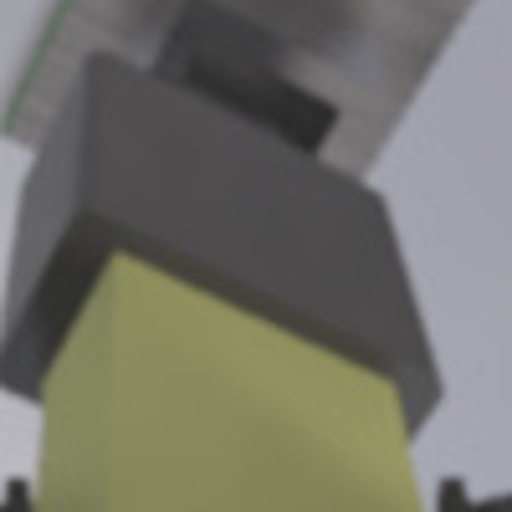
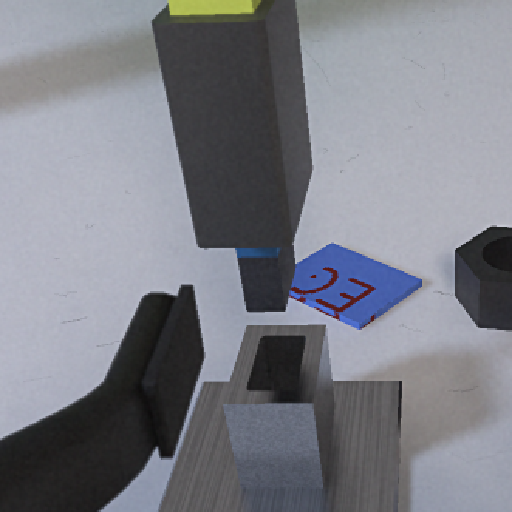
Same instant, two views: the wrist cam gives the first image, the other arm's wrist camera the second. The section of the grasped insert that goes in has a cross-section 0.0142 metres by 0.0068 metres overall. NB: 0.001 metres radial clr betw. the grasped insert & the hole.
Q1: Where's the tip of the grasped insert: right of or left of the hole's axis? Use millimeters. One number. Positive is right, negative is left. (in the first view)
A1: -5.6
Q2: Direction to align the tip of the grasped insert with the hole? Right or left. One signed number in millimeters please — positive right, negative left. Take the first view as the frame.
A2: 5.6
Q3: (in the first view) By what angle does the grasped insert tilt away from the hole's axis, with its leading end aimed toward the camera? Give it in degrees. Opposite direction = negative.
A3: 0
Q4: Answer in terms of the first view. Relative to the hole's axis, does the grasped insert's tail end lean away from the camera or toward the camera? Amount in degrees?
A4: 0°
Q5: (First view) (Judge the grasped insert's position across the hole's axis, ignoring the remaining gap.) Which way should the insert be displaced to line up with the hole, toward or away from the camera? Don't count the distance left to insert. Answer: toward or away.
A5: away
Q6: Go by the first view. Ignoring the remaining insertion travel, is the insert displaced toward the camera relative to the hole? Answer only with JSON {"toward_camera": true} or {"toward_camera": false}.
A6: {"toward_camera": true}
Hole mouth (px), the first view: (254, 111)
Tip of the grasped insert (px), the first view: (198, 126)
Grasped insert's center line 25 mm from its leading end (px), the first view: (207, 233)
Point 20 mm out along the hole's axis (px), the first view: (265, 186)
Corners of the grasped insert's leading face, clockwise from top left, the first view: (151, 64), (277, 128), (243, 186), (119, 124)
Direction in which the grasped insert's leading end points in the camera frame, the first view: [-0.01, -0.57, 0.82]
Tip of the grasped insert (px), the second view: (272, 290)
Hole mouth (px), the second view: (277, 361)
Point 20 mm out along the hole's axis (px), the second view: (263, 268)
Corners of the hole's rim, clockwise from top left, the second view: (260, 335), (307, 335), (295, 390), (245, 391)
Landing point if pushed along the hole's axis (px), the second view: (280, 340)
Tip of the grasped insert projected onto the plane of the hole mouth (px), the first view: (195, 86)
